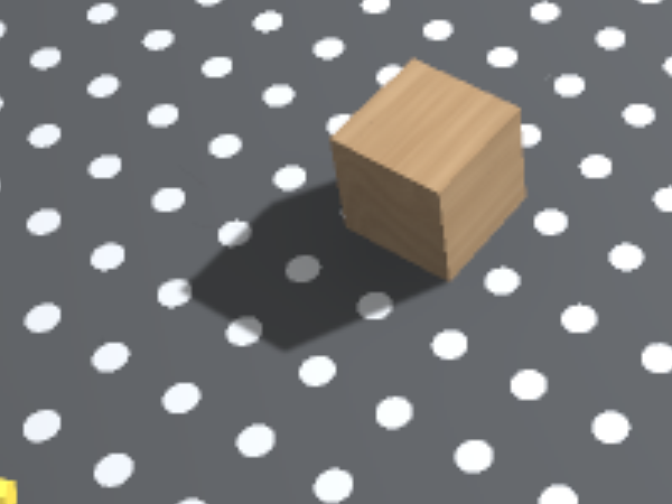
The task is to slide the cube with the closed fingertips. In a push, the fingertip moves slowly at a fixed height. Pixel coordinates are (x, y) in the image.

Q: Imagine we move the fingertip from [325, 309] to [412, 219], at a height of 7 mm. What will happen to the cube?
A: It slides along with almost no turn.
